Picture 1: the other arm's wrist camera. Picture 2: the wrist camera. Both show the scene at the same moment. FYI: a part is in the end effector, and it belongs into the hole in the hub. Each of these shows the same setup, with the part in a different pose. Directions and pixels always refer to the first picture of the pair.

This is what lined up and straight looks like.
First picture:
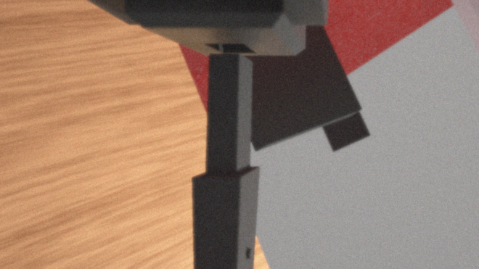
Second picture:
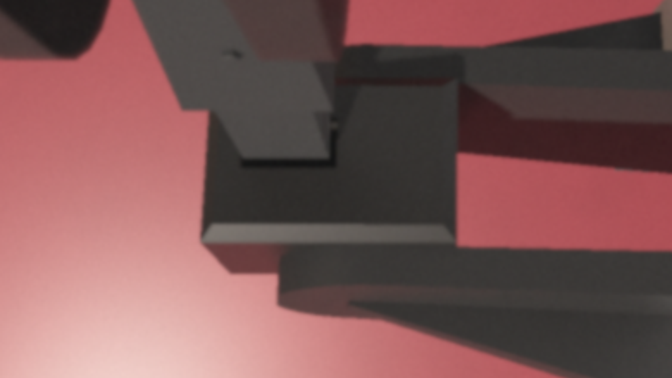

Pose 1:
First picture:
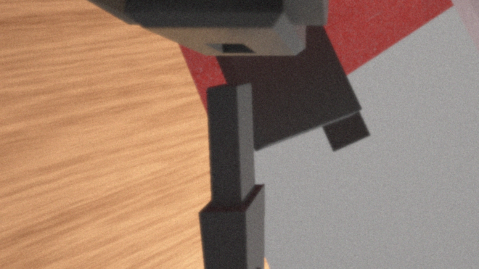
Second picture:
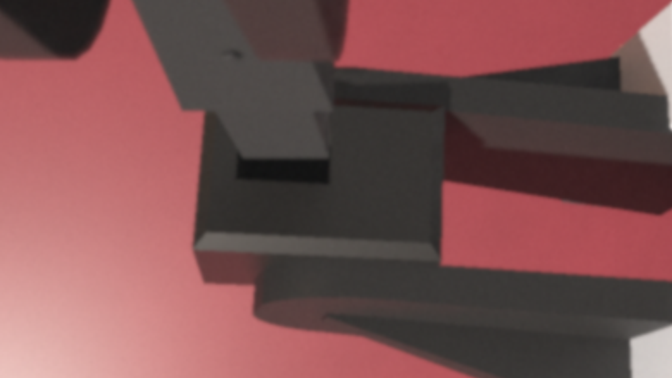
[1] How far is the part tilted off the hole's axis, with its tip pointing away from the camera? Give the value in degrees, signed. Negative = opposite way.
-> -7
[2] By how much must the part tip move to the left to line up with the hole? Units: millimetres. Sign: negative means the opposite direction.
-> -0.2
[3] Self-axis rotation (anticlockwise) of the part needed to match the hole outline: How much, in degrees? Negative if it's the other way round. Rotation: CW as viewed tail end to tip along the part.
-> -1
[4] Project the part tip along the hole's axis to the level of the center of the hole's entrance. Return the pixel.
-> (230, 48)

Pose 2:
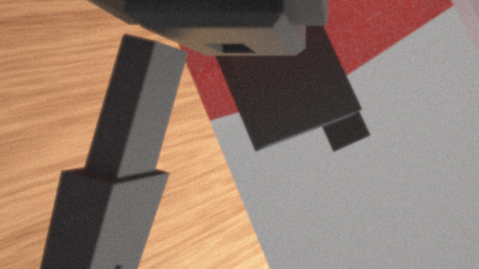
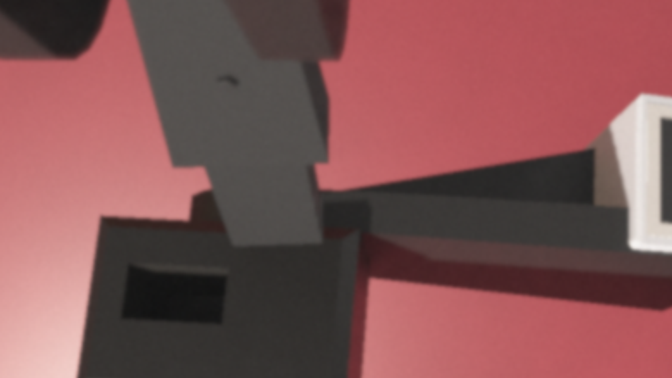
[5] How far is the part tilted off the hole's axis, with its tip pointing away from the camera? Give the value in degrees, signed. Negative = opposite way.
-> -5
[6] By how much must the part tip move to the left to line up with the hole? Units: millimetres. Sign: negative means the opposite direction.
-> -10.2
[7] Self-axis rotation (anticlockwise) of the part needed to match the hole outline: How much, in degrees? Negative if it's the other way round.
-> -5
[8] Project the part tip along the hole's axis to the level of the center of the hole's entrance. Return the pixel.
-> (158, 37)

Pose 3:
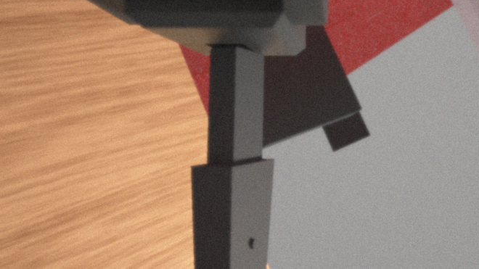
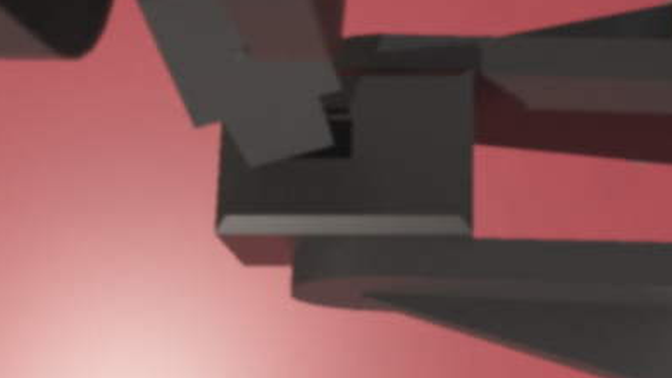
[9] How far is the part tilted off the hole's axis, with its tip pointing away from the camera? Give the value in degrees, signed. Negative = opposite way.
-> 0
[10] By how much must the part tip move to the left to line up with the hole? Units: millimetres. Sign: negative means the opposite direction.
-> +1.0
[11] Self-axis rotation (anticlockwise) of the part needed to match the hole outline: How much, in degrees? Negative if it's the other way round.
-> -16
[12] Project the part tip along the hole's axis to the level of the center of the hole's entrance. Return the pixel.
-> (238, 50)

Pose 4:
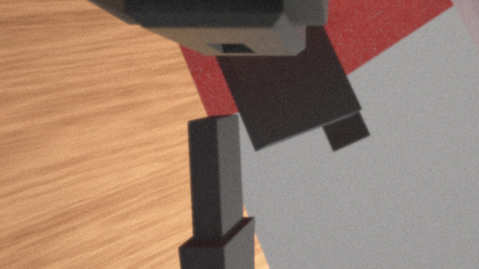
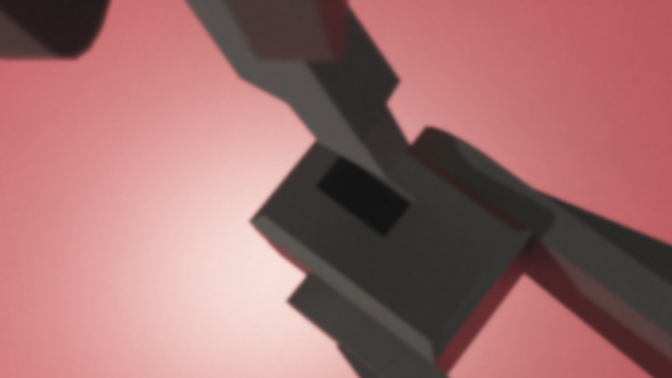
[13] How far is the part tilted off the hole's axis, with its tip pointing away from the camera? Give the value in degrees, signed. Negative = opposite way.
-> -4
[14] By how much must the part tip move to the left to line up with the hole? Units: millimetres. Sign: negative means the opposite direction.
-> -2.4
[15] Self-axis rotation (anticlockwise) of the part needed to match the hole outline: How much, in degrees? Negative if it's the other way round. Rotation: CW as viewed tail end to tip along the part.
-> -6
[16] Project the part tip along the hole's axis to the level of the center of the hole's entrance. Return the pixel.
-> (216, 49)

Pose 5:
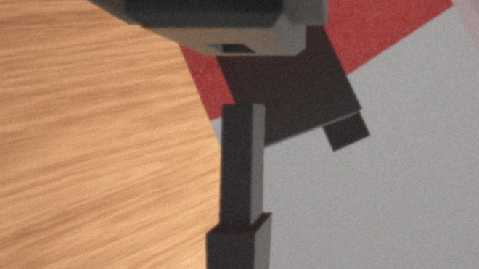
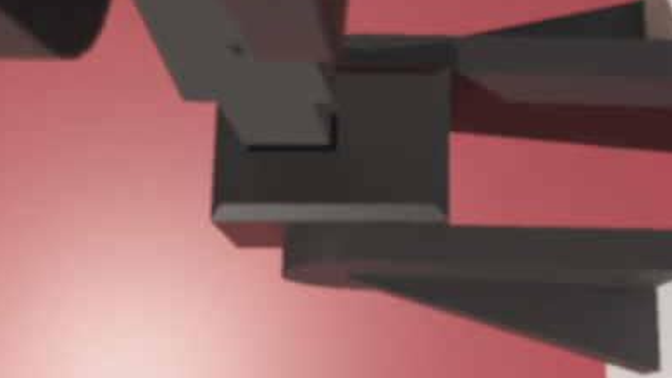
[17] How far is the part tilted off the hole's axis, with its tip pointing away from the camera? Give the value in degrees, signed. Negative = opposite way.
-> 0
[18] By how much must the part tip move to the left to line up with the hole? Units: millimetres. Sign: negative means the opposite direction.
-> +2.1
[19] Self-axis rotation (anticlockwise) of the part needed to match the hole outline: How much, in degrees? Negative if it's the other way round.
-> 0
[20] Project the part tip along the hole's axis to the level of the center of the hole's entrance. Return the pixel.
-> (246, 48)
